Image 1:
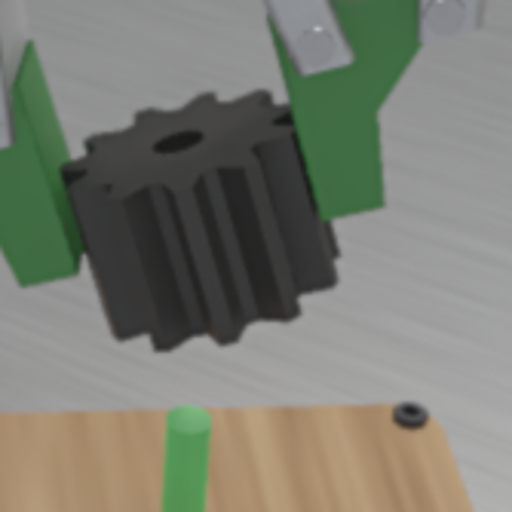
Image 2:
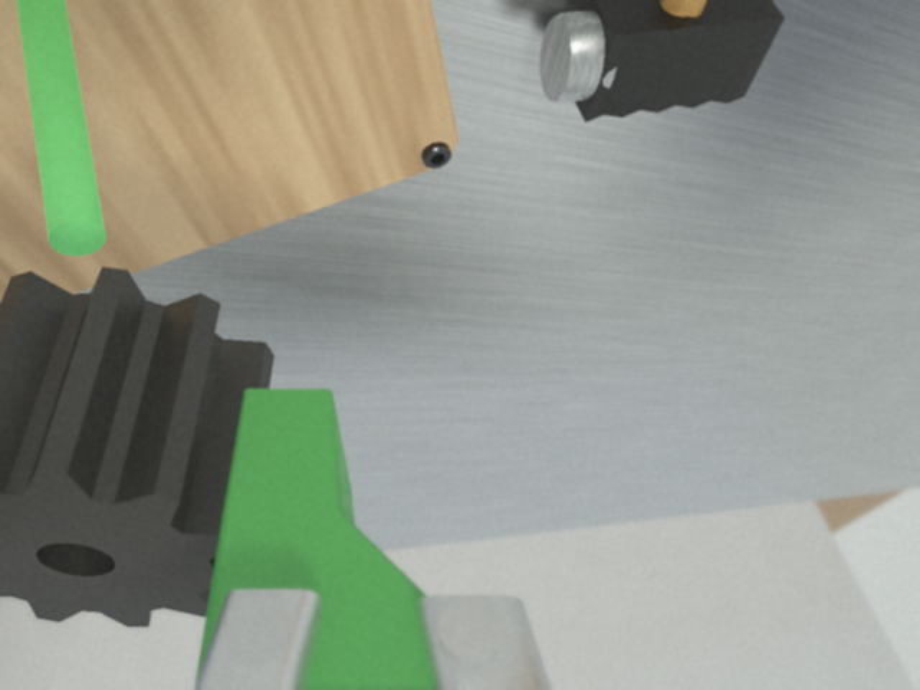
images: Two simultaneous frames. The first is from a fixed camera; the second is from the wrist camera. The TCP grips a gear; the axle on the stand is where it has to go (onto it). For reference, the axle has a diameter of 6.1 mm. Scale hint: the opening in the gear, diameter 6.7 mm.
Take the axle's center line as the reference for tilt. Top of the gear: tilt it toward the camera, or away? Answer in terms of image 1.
Toward
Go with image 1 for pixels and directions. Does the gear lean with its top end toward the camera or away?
away
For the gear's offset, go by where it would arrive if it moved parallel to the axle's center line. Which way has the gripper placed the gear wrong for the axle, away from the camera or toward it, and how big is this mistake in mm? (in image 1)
Away from the camera, 1 mm.
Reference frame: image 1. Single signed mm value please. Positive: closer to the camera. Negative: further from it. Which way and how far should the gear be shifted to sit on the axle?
1
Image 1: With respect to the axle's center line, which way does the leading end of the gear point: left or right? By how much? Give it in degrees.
right, 18°
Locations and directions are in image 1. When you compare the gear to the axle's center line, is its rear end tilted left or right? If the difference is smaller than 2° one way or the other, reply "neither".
left
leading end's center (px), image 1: (222, 290)
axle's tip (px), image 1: (188, 419)
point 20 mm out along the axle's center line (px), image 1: (196, 294)
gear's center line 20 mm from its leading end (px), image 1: (180, 150)
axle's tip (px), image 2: (77, 238)
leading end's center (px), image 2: (128, 369)
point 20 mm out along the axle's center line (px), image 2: (100, 386)
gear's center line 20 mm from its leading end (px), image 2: (79, 547)
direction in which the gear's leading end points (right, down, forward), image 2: [0.00, -0.79, 0.61]
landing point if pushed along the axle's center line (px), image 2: (103, 223)
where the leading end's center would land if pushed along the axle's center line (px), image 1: (213, 414)
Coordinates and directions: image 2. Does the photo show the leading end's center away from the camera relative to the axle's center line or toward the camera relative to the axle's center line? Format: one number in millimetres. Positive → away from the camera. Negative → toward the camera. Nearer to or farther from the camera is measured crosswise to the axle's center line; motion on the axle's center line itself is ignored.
-2
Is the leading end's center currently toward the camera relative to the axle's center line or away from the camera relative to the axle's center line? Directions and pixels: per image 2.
toward
